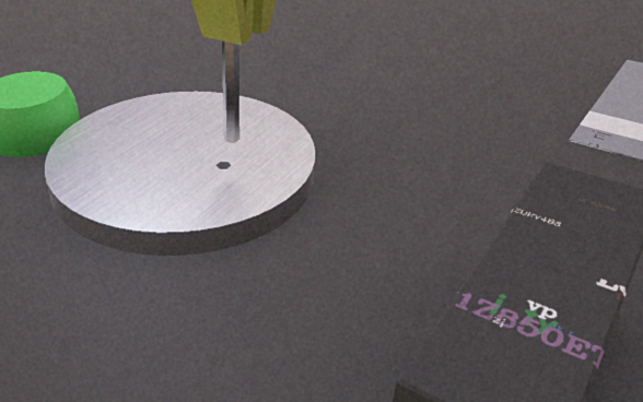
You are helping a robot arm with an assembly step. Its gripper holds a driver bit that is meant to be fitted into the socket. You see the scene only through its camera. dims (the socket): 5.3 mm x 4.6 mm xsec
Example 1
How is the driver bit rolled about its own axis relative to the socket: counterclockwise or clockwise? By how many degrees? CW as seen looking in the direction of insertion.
Unclear from this view: somewhere between 16 degrees clockwise and 15 degrees counterclockwise. A closer look or another angle would help.

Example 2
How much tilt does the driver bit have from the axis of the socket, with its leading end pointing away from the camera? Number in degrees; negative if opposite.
-1

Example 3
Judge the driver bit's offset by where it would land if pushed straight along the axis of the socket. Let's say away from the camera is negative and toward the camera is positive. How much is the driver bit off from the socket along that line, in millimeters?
+2.2 mm

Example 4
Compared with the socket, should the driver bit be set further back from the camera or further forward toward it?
Further back

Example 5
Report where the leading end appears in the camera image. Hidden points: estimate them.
[231, 139]

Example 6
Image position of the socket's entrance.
[223, 165]

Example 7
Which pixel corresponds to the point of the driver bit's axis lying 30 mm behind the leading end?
[230, 48]

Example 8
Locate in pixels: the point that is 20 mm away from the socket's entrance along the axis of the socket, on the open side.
[221, 110]

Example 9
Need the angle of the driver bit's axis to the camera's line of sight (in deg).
61 degrees

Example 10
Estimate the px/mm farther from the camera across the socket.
1.6

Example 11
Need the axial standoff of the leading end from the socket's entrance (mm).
10.6 mm

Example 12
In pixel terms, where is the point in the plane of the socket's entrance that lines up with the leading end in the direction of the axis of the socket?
[232, 168]
